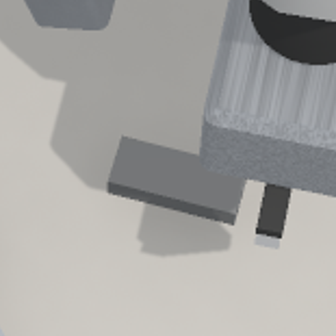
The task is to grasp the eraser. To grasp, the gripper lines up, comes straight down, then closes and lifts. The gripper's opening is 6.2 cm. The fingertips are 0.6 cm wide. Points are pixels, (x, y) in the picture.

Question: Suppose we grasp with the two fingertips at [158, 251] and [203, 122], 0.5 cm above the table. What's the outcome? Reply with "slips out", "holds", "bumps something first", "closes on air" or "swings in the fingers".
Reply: holds
